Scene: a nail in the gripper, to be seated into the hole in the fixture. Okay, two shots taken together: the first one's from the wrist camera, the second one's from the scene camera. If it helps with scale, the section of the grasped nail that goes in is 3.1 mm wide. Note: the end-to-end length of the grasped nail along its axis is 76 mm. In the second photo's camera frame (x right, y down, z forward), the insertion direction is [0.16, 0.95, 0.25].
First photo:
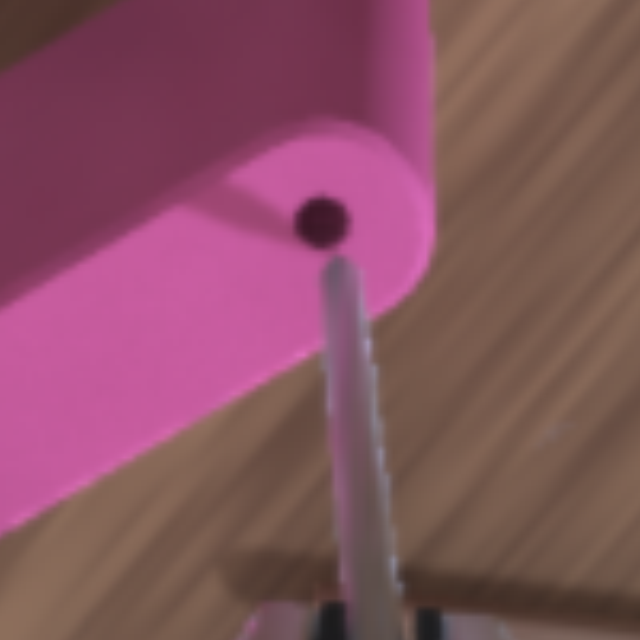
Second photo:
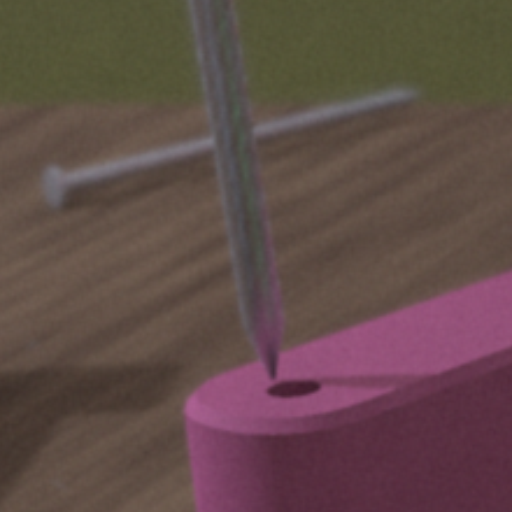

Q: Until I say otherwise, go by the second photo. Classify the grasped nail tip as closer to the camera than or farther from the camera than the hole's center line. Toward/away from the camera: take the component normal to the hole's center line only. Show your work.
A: The second photo: tip at (272, 378), hole at (293, 388)
The first photo: tip at (337, 256), hole at (322, 222)
Let g be the gap along the axis, d the offset away from the second photo's camera, and s the offset to the right in the second photo
s ≈ -1.4 mm
In the second photo it looks 0.9 mm out along the axis: 0.95 g + 0.31 d = 0.9
In the first photo it looks 2.2 mm out along the axis: 0.44 g + 0.89 d - 0.06 s = 2.2
Solving: g = 0.2 mm, d = 2.3 mm
So: farther
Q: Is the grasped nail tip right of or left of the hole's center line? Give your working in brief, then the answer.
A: Tip at (272, 378), hole at (293, 388)
Gap along the axis ≈ 0.2 mm
Pushed straight in, it lands at (273, 381)
Its miss has a component of 19.5 px left
Scale that way ≈ 13.95 px/mm
Offset = 19.5 / 13.95 = 1.4 mm
So: left
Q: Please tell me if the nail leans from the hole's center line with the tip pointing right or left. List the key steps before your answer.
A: Tip at (272, 378)
20 mm back along its center line: (231, 125)
If it were straight, that would be at (242, 113)
The difference has a component of 11.6 px left
At about 14.29 px/mm, that's 11.6 / 14.29 = 0.8 mm
Its back end leans asin(0.8 / 20) = 2° that way, so its tip points right
So: right
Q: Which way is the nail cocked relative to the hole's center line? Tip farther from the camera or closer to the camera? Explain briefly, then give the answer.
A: If it were straight, the nail would be seen about 72° from end-on
It's seen about 65° from end-on
Its back end leans 72 - 65 = 7° closer to the camera, so its tip points farther from the camera
So: farther
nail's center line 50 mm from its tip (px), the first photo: (370, 587)
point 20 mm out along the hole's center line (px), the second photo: (263, 120)
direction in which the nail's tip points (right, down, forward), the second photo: [0.21, 0.91, 0.37]
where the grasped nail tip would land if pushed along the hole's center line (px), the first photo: (338, 255)
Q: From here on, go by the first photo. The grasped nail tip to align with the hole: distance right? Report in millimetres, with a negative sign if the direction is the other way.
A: -1.2
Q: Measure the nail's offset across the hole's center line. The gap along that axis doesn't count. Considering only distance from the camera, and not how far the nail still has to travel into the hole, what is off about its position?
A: It is too far from the camera
